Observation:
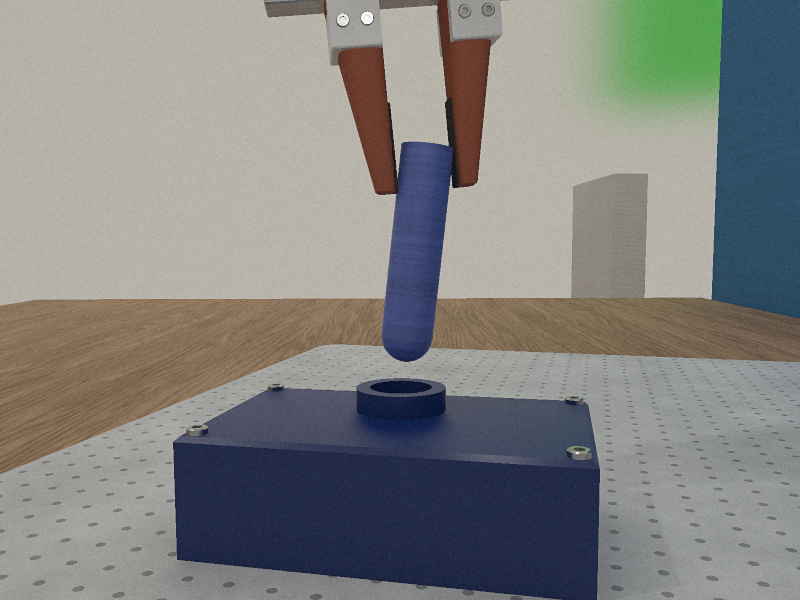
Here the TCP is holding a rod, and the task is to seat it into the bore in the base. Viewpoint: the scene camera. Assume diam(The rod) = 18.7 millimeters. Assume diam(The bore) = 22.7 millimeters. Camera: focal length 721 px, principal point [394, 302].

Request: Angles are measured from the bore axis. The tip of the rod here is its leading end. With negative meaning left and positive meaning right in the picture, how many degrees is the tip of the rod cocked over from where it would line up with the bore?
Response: -6°
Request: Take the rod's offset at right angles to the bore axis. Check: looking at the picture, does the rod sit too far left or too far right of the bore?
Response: Too far right
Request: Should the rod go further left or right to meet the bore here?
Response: left
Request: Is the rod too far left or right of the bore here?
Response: right
